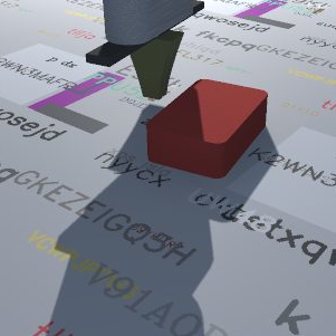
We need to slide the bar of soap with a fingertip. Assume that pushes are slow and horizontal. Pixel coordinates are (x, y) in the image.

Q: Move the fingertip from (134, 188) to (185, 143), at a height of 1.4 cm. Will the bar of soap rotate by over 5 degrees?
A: No
